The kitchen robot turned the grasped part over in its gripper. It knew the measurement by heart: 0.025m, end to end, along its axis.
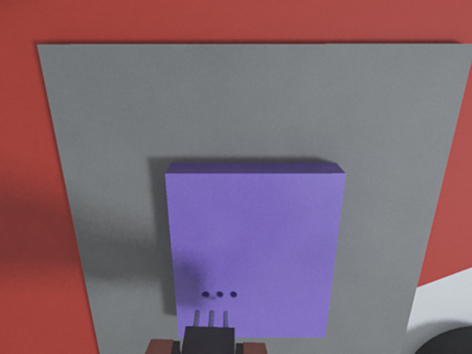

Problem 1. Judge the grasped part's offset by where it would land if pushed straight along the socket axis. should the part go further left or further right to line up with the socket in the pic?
further right

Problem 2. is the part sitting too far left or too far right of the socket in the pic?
too far left

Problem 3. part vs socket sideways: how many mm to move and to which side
2.2 mm, right

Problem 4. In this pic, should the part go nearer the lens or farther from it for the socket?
Nearer

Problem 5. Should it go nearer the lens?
Yes
